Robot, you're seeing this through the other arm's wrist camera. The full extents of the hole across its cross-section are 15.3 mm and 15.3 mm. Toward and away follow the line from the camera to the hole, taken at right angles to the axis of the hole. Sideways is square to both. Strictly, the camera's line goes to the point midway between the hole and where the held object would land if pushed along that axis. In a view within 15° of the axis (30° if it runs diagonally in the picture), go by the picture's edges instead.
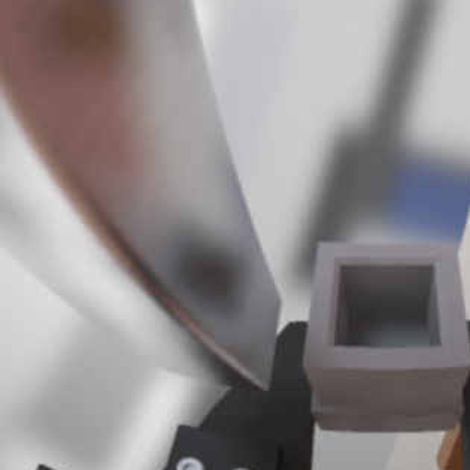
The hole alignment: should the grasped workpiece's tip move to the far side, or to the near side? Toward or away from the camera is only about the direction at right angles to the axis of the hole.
Far side
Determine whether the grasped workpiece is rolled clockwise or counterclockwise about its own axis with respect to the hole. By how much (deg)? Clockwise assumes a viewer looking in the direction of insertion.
1° clockwise
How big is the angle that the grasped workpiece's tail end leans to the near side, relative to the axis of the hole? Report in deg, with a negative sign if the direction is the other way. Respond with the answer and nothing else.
11
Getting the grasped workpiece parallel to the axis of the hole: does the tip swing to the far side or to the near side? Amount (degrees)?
11° to the near side
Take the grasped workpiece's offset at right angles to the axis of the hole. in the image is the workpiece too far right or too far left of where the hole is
too far left
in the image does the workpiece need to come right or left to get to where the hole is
right
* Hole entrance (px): [387, 301]
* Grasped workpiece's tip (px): [222, 334]
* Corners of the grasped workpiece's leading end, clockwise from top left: [185, 278], [283, 296], [268, 393], [161, 369]
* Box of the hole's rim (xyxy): [333, 261, 442, 343]
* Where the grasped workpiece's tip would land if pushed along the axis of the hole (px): [229, 344]
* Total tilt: 11°
